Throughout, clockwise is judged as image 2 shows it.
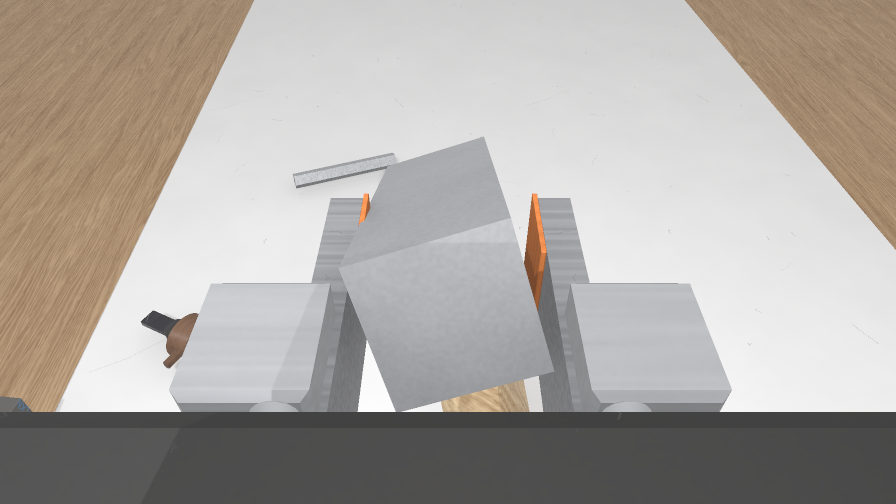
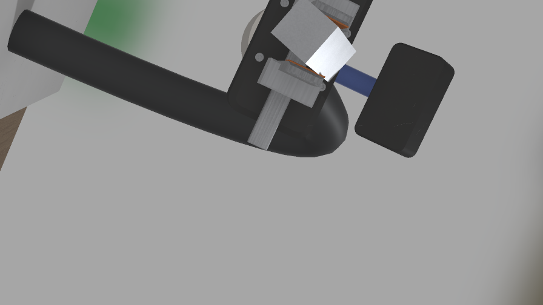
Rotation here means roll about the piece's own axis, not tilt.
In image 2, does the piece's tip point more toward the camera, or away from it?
Toward
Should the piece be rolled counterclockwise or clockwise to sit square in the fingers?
Counterclockwise
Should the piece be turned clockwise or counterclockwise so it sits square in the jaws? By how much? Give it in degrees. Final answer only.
Counterclockwise, 17.1 degrees
